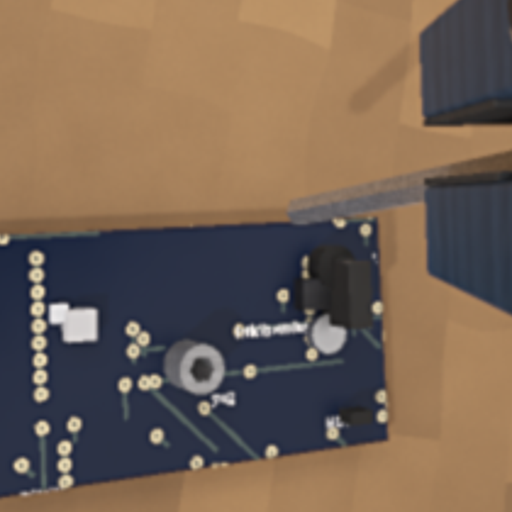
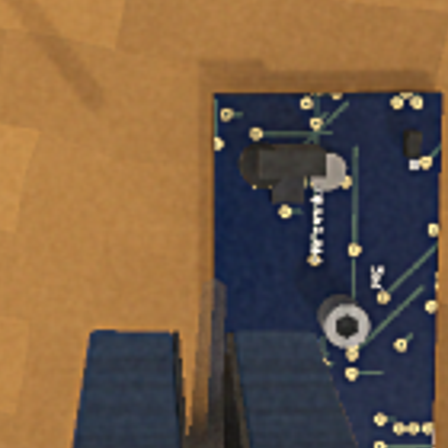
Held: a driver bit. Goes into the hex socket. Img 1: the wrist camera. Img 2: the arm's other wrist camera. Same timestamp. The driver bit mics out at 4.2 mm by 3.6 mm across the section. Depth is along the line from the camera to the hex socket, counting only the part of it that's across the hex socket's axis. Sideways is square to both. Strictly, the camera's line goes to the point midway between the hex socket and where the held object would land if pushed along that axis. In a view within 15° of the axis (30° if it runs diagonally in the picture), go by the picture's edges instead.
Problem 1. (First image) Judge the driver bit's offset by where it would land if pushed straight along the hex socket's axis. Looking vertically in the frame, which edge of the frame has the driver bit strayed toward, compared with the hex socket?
The top edge
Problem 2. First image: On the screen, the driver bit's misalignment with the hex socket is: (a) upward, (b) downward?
(a) upward
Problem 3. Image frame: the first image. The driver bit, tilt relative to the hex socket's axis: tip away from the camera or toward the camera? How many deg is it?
Toward, 0.2°
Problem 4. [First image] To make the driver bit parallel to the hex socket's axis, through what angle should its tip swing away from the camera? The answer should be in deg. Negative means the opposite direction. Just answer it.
0.2
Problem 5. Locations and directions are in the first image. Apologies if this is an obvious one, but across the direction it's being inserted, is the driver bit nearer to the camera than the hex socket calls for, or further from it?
further
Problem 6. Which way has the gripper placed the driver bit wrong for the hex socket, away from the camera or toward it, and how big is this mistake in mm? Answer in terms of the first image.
Away from the camera, 5.2 mm.
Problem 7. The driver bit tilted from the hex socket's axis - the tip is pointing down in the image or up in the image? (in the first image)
Down
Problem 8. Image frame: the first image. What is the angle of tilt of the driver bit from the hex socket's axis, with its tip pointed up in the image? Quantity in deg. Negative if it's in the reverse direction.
-6.4
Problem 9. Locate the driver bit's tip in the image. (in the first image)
(297, 212)
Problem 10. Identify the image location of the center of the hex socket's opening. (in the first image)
(202, 369)
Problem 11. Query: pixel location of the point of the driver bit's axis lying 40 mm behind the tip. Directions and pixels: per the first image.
(504, 170)
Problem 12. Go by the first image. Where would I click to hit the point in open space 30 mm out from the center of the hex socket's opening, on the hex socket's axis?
(310, 406)
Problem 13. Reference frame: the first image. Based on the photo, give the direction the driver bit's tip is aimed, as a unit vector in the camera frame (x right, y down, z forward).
[-0.36, 0.15, 0.92]
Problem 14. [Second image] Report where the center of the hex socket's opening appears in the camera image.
(347, 326)
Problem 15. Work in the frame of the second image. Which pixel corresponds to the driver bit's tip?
(213, 290)
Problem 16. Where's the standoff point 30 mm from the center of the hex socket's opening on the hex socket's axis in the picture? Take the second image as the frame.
(393, 395)
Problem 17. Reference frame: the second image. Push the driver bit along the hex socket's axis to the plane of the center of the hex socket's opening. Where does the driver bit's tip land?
(206, 268)
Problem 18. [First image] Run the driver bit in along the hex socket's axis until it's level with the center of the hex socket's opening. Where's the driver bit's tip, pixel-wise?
(254, 212)
